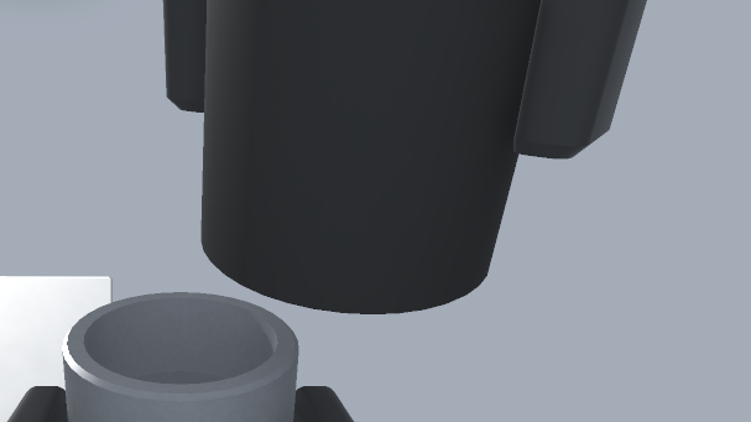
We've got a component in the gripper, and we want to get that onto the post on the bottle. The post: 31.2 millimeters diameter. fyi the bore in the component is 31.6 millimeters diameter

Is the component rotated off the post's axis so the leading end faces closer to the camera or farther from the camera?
Farther
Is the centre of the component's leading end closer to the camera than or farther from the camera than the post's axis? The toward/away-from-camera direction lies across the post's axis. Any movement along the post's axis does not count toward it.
Farther
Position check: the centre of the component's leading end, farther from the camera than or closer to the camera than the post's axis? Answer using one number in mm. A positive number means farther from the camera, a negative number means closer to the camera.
2
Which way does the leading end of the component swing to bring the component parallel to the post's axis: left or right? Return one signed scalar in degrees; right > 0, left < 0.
1
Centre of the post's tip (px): (180, 336)
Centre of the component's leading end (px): (340, 243)
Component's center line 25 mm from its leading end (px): (370, 30)
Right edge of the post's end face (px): (294, 341)
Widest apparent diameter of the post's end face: 227 px
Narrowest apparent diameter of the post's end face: 101 px
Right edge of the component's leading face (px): (485, 251)
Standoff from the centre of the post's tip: 13 mm
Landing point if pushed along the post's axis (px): (331, 335)
